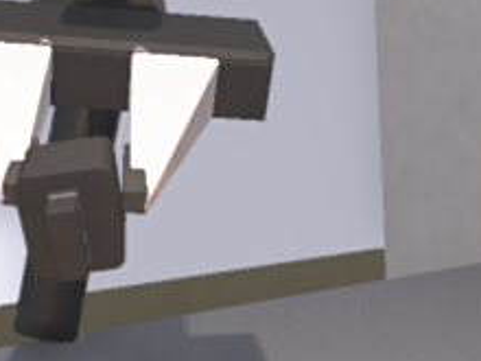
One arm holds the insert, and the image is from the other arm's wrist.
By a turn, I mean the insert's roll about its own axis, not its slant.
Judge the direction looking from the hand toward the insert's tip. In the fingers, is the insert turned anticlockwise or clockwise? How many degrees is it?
12° clockwise
